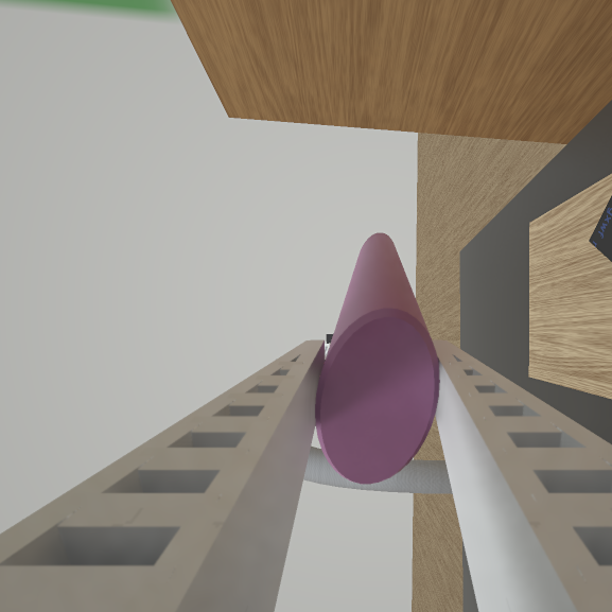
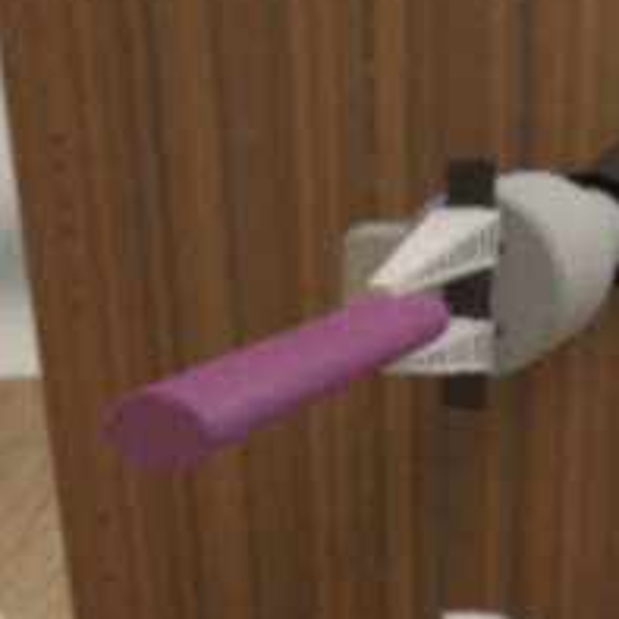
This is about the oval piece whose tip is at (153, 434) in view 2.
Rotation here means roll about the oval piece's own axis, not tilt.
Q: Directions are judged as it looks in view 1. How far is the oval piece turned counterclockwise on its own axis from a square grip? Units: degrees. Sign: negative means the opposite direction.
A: -10
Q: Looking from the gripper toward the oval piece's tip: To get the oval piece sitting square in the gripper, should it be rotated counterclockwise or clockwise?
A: counterclockwise
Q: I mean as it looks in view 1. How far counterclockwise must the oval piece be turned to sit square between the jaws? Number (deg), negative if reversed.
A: 10
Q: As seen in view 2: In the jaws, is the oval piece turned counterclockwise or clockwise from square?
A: counterclockwise
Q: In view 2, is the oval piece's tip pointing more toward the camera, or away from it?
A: toward
